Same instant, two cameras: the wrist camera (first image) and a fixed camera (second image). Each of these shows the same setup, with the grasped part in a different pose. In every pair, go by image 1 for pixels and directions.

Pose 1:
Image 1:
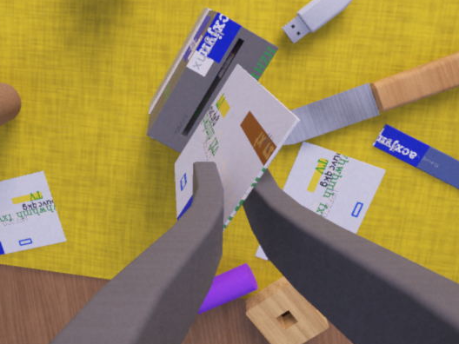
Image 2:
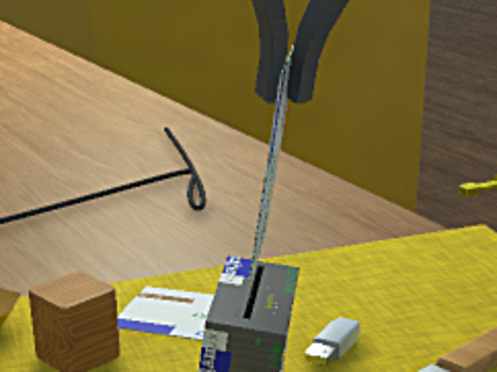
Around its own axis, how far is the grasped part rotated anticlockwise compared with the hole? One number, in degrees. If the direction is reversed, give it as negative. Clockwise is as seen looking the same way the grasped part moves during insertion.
-1
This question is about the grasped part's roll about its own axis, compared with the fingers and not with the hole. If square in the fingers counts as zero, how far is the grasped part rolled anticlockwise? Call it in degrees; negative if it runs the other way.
-30

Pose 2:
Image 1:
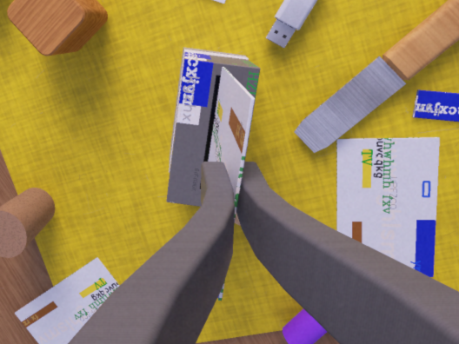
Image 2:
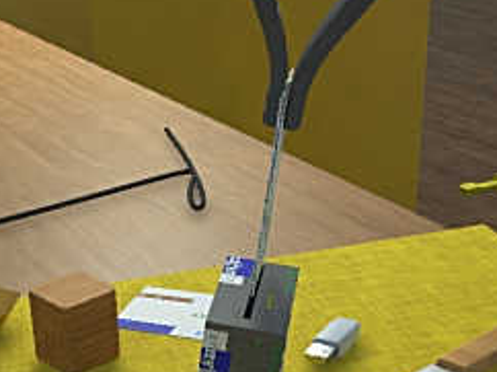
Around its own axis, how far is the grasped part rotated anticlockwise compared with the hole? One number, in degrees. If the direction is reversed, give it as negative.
0
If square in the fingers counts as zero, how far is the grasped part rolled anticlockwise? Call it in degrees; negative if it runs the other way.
-7
